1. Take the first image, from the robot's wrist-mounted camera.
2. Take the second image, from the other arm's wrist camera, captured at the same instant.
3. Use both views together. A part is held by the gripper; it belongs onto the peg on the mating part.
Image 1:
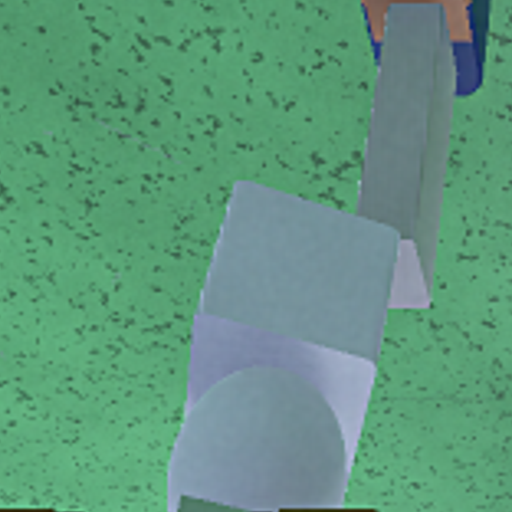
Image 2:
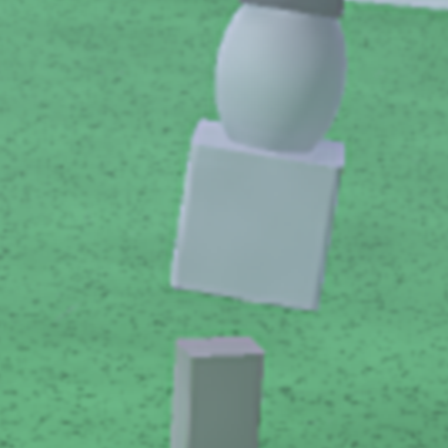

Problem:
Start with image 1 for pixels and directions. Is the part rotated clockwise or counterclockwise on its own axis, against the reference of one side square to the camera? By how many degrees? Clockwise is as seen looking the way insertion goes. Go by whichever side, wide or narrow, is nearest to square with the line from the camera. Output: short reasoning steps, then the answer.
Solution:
Across its leading end, its midline runs from (226, 252) to (385, 299)
Square to the camera, that would run from (227, 249) to (384, 302)
So it's rolled about 2° counterclockwise
Answer: 2 degrees counterclockwise

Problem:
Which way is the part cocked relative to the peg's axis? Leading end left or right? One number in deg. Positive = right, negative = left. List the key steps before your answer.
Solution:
Leading end at (307, 276)
20 mm back along its center line: (273, 422)
If it were straight, that would be at (279, 436)
The difference has a component of 7.9 px left
At about 11.45 px/mm, that's 7.9 / 11.45 = 0.7 mm
Its back end leans asin(0.7 / 20) = 2° that way, so its leading end points right
Answer: 2

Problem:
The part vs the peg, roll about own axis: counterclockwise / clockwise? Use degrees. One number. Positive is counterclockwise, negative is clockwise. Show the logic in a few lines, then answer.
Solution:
Across its leading end, its midline runs from (226, 252) to (385, 299)
Matched to the peg, that would run from (230, 276) to (384, 276)
So it's rolled about 22° clockwise
Answer: -22

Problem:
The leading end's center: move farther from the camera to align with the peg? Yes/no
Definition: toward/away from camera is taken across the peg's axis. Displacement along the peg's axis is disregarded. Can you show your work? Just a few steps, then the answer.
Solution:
Image 1: leading end at (307, 276), peg at (391, 274)
Image 2: leading end at (246, 285), peg at (220, 346)
Let g be the gap along the axis, d the offset away from image 1's camera, and s the offset to the right in image 1
s ≈ -8.2 mm
In image 1 it looks 1.9 mm out along the axis: 0.72 g + 0.69 d + 0.03 s = 1.9
In image 2 it looks 2.8 mm across the axis (right is positive): -1.0 d - 0.01 s = 2.8
Solving: g = 5.6 mm, d = -2.7 mm
Answer: Yes

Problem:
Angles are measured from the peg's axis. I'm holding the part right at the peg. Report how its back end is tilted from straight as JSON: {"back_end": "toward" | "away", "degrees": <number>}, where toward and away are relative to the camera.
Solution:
{"back_end": "toward", "degrees": 5}
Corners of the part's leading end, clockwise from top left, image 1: (235, 174), (403, 228), (369, 363), (219, 321)
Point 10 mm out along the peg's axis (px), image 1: (381, 347)
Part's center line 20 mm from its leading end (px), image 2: (271, 129)
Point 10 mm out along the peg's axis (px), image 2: (225, 268)
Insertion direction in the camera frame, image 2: [-0.05, 0.95, 0.31]
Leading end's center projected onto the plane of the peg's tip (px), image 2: (243, 327)
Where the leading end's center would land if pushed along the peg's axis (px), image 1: (314, 236)
